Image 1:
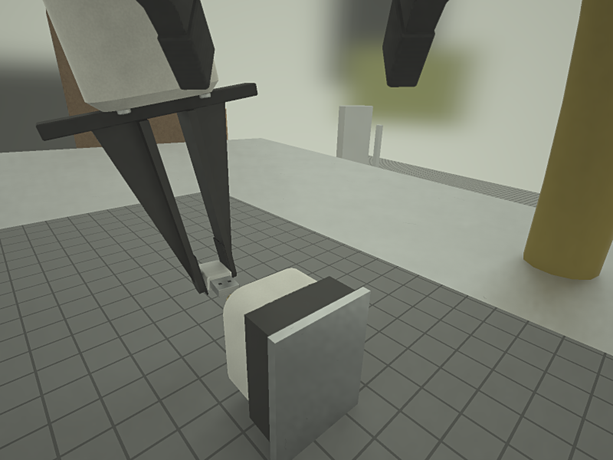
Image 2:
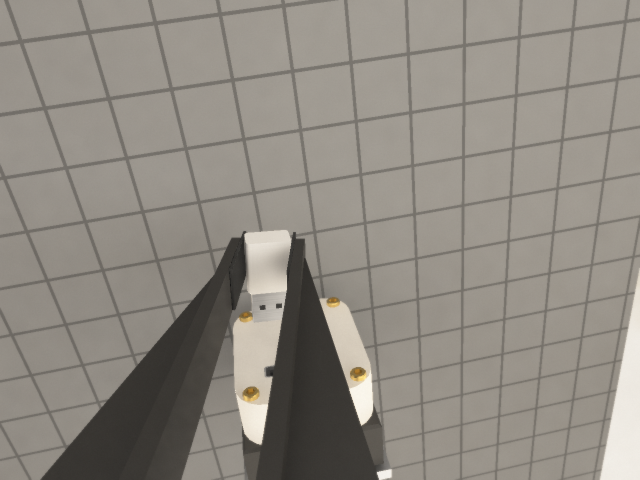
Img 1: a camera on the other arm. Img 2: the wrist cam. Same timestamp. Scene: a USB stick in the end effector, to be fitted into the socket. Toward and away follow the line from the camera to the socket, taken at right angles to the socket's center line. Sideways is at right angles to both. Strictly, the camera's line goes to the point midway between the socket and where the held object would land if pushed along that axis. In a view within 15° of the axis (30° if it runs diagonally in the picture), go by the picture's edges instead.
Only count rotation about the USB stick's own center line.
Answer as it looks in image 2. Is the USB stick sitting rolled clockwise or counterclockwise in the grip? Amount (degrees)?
13 degrees counterclockwise
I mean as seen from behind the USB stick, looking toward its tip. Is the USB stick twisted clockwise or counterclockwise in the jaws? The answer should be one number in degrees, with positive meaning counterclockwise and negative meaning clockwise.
13
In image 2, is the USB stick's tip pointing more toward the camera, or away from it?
Away
